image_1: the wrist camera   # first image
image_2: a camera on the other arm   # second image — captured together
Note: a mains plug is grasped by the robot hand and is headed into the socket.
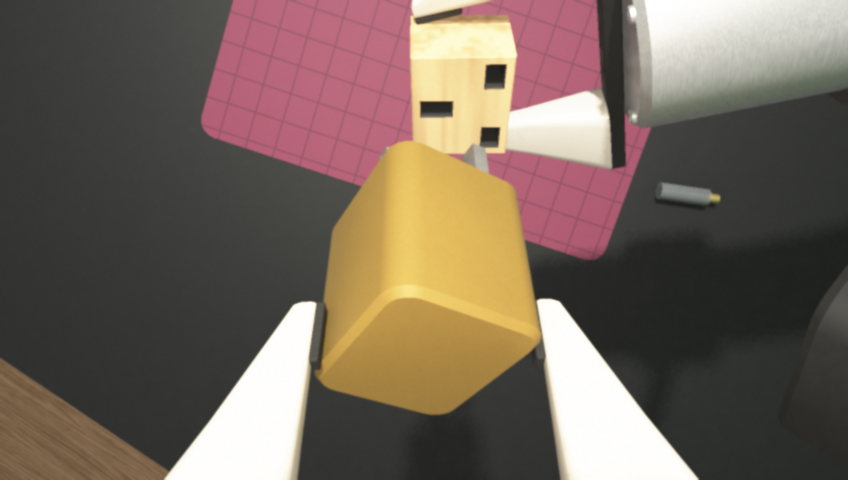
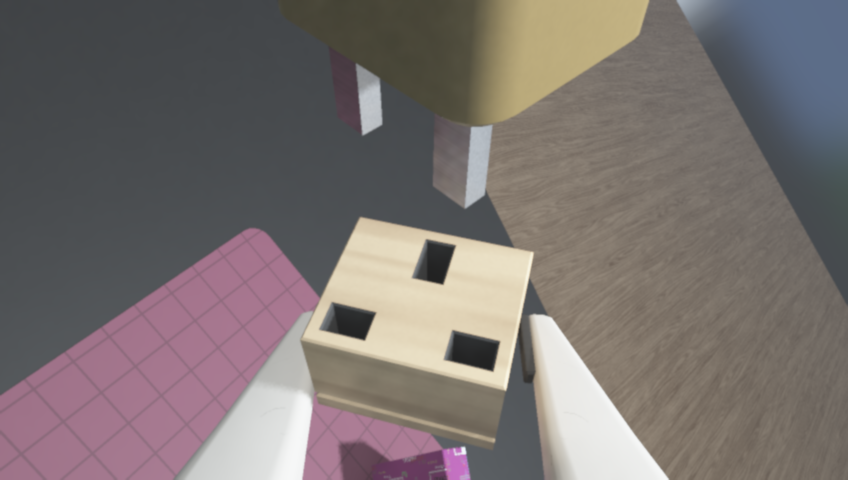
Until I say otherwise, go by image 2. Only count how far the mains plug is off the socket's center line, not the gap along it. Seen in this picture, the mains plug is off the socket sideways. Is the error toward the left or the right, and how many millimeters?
Toward the right, 4 mm

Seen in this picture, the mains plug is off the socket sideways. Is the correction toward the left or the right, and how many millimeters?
Toward the left, 4 mm

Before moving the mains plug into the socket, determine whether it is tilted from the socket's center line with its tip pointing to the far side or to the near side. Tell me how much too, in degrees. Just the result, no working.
0°

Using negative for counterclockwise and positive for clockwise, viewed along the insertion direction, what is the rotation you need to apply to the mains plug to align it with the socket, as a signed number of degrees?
-31°

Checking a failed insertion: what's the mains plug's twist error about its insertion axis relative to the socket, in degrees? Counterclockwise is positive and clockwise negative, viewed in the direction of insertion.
-31°

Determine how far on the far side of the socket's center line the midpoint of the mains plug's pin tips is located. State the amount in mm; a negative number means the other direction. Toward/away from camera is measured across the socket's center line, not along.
12

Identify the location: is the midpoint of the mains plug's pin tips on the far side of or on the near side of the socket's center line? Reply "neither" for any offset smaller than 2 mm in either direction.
Far side
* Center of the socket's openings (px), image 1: (461, 109)
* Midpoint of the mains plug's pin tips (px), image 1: (420, 166)
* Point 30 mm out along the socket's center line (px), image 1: (466, 175)
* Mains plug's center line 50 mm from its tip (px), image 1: (423, 318)
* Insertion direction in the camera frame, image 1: [-0.01, -0.74, 0.67]
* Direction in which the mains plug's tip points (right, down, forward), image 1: [-0.01, -0.74, 0.68]
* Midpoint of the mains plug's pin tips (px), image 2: (450, 129)
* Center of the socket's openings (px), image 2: (423, 292)
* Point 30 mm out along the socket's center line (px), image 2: (423, 165)
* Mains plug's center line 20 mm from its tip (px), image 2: (456, 8)
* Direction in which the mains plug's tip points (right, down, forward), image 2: [0.00, 0.66, 0.75]
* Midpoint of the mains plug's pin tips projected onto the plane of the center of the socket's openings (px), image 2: (445, 243)
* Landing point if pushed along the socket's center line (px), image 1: (420, 107)

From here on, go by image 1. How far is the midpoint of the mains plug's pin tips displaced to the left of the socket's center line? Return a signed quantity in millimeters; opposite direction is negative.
12

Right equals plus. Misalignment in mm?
-12 mm
